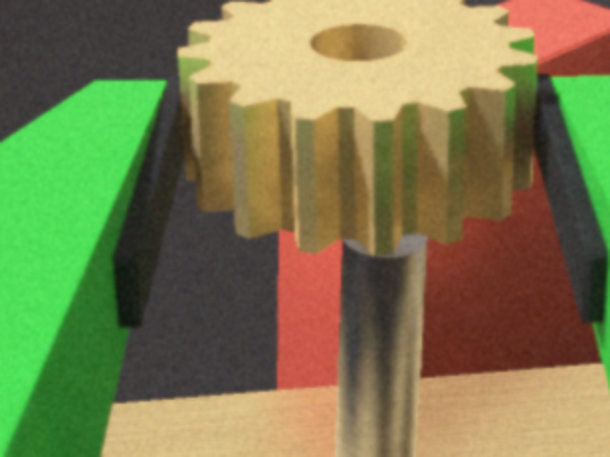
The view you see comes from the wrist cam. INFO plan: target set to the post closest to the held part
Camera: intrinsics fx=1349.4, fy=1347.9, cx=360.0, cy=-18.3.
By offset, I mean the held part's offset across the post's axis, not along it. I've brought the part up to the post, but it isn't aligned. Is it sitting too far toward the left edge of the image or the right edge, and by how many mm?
The left edge, 2.8 mm
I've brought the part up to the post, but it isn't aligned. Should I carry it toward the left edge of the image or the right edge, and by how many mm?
The right edge, 2.8 mm
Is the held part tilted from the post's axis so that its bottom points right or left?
right
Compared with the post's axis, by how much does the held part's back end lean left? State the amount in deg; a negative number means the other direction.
+2.3
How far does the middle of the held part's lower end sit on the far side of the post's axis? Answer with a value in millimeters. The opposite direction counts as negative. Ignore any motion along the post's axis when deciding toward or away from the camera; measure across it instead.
-3.3
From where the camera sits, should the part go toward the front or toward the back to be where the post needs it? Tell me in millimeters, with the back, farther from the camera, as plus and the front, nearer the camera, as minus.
+3.3 mm
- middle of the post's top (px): (384, 234)
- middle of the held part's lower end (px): (359, 164)
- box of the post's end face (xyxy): [341, 212, 427, 257]
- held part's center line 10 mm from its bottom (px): (358, 69)
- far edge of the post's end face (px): (385, 213)
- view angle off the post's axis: 59.3 degrees
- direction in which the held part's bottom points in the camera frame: [0.01, 0.94, 0.35]
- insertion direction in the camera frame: [-0.03, 0.94, 0.34]
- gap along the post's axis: 9.6 mm
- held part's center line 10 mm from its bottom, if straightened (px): (362, 69)
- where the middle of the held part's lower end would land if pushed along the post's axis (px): (356, 250)
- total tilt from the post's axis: 2.3 degrees
